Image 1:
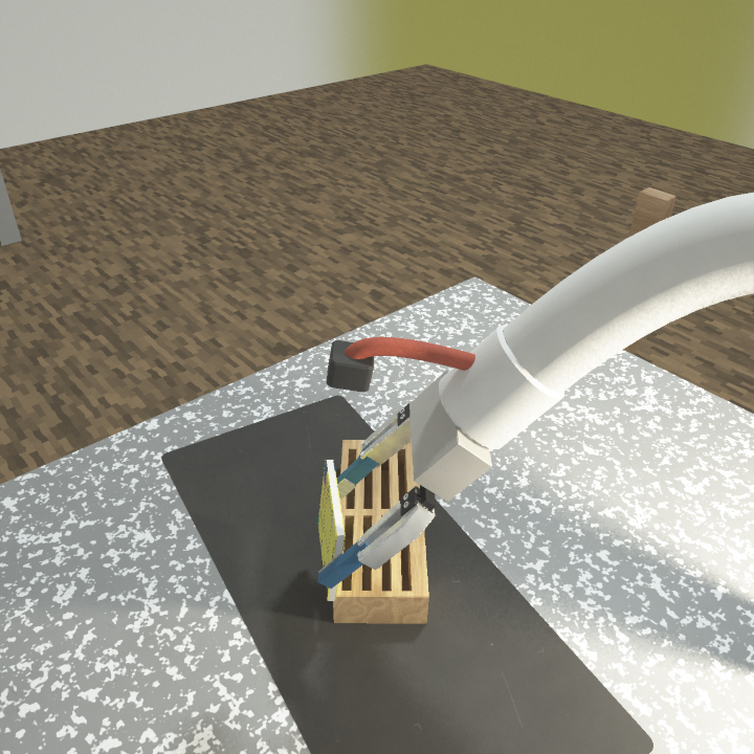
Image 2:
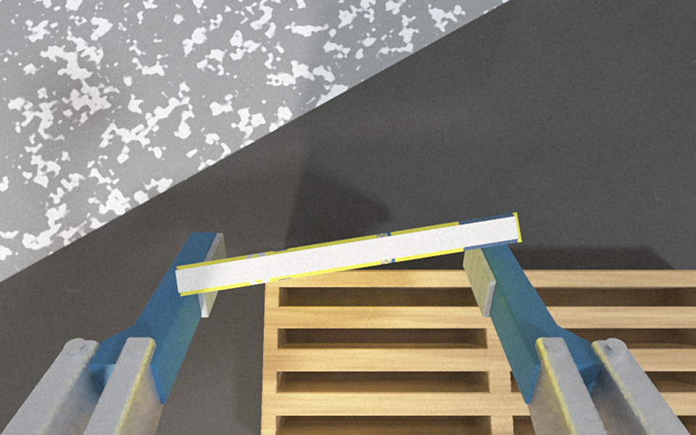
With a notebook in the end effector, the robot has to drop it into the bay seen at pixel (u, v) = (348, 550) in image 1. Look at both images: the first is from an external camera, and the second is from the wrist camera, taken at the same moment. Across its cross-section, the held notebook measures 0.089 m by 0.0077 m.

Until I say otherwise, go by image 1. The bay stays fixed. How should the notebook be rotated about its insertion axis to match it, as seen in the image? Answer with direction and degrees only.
clockwise 9 degrees

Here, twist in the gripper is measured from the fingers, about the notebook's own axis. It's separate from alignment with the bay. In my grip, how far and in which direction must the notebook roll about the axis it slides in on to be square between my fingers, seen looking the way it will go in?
9° clockwise

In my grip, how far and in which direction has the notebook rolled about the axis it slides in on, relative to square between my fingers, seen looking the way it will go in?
9° counterclockwise

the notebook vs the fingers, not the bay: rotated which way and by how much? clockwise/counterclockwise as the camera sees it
counterclockwise, 9°

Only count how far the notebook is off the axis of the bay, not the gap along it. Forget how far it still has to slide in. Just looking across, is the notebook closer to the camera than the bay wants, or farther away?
closer

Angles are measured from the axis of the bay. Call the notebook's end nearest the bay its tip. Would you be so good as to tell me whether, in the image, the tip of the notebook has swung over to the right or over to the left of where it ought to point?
It has swung 7° over to the left.

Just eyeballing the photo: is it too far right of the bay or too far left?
It's too far left.

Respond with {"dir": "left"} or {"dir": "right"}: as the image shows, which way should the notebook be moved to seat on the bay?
{"dir": "right"}

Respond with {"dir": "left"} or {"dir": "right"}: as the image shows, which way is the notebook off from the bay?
{"dir": "left"}
